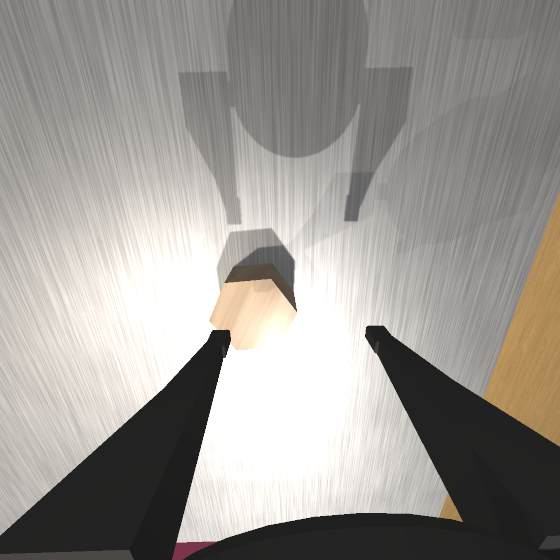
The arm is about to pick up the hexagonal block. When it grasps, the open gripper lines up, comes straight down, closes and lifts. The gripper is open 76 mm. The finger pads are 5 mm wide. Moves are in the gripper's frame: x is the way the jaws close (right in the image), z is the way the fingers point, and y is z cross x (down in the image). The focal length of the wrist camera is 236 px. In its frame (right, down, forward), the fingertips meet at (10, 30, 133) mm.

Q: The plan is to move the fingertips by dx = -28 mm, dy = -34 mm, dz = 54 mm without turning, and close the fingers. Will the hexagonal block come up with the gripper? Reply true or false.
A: false
